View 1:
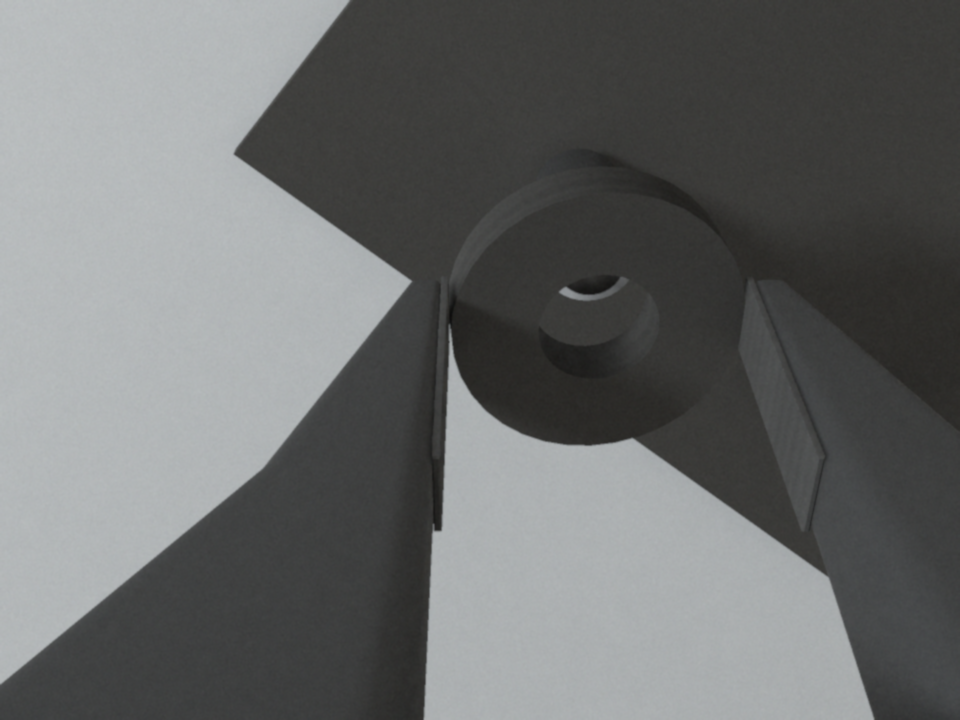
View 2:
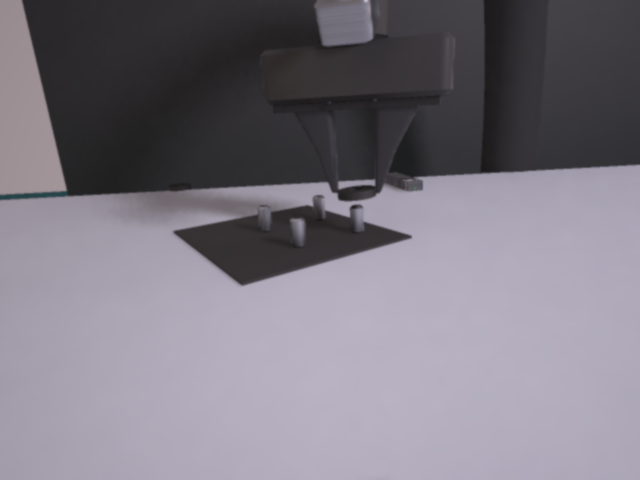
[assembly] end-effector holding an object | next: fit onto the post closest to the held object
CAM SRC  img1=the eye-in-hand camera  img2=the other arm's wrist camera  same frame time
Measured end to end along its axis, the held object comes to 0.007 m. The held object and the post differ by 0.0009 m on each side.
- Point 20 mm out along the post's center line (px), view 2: x=355, y=181
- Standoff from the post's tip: 7 mm
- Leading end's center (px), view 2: x=357, y=197
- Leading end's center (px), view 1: x=588, y=296
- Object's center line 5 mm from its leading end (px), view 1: x=596, y=320
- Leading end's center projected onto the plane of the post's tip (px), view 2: x=357, y=205
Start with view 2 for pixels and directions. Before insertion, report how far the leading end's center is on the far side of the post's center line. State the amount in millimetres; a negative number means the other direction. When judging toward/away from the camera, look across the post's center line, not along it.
0
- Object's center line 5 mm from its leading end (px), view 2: x=356, y=190
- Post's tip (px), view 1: x=590, y=266
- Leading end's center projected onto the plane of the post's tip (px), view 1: x=584, y=266
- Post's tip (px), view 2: x=356, y=205
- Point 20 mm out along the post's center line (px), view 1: x=606, y=361
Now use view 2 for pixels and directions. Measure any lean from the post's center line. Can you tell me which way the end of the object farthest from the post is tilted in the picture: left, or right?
Left
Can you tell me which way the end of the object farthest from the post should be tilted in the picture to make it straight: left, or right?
Right
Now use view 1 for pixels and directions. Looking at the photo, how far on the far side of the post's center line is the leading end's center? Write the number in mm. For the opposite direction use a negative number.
0
